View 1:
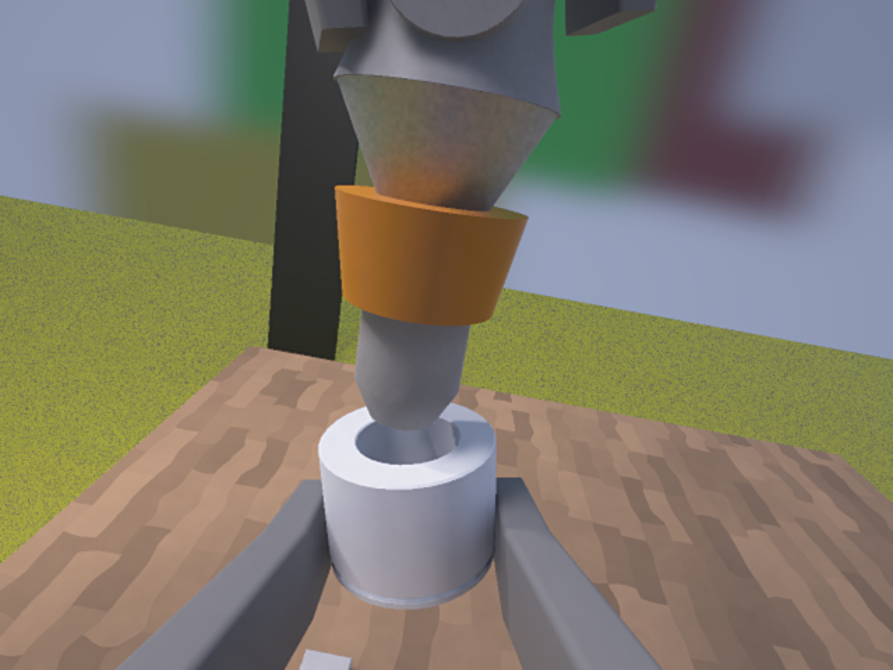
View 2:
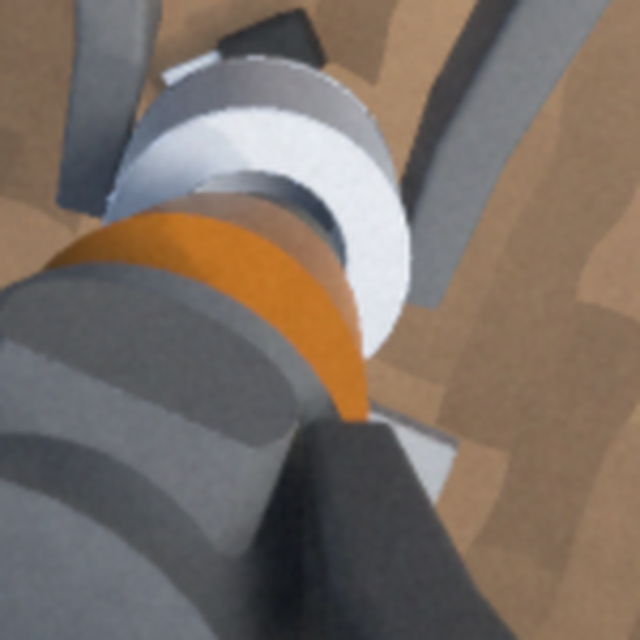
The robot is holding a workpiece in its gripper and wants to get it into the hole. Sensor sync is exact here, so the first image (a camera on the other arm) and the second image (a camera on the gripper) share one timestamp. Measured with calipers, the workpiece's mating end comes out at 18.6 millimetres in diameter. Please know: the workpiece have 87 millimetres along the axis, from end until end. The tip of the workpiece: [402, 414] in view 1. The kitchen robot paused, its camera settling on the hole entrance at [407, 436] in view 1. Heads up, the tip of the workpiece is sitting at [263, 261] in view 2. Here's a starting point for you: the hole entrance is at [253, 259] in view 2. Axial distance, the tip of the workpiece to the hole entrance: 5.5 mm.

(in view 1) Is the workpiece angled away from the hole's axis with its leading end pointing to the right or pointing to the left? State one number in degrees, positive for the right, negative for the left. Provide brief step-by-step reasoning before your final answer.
Leading end at [402, 414]
50 mm back along its center line: [444, 122]
If it were straight, that would be at [386, 118]
The difference has a component of 58.2 px to the right
At about 6.54 px/mm, that's 58.2 / 6.54 = 8.9 mm
Its back end leans asin(8.9 / 50) = 10° that way, so its leading end points to the left
Answer: -10
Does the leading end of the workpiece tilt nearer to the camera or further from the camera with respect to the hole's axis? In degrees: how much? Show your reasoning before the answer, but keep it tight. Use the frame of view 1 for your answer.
If it were straight, the workpiece would be seen about 63° from end-on
It's seen about 64° from end-on
Its back end leans 64 - 63 = 1° further from the camera, so its leading end points nearer to the camera
Answer: Nearer, 1°
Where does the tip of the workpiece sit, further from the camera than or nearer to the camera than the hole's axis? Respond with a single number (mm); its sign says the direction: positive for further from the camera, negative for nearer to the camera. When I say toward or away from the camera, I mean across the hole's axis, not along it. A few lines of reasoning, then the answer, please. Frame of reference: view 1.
View 1: leading end at [402, 414], hole at [407, 436]
View 2: leading end at [263, 261], hole at [253, 259]
Let g be the gap along the axis, d the offset away from view 1's camera, and s the offset to the right in view 1
s ≈ -0.8 mm
In view 1 it looks 3.9 mm out along the axis: 0.87 g + 0.49 d = 3.9
In view 2 it looks 0.1 mm out along the axis: 0.34 g + 0.93 d - 0.12 s = 0.1
Solving: g = 5.6 mm, d = -2.1 mm
Answer: -2.1
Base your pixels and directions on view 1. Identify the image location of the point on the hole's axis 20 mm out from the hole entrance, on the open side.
[402, 335]
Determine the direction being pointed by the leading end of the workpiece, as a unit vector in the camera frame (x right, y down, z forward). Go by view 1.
[-0.15, 0.94, 0.29]
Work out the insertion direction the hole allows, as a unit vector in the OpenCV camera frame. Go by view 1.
[0.02, 0.95, 0.32]
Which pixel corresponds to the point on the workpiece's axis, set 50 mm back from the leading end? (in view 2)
[137, 472]
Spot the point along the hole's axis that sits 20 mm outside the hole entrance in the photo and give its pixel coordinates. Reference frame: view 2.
[250, 331]
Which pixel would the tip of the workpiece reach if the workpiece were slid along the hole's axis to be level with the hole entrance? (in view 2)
[264, 243]
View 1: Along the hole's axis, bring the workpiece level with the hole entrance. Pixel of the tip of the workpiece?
[403, 441]
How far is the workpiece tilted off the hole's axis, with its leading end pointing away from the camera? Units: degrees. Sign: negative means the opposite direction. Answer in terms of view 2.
1
